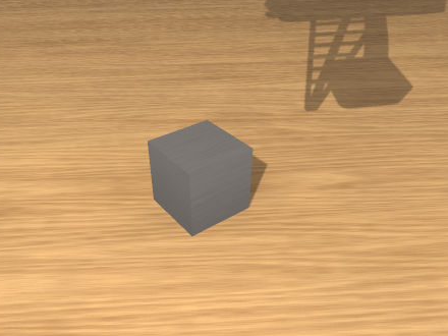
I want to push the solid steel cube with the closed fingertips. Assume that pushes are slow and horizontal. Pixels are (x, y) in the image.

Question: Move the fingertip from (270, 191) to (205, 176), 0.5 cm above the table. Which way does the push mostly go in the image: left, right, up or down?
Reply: left

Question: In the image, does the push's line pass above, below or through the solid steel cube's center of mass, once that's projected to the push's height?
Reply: Above it

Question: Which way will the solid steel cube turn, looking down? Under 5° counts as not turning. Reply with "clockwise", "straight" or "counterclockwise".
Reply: counterclockwise
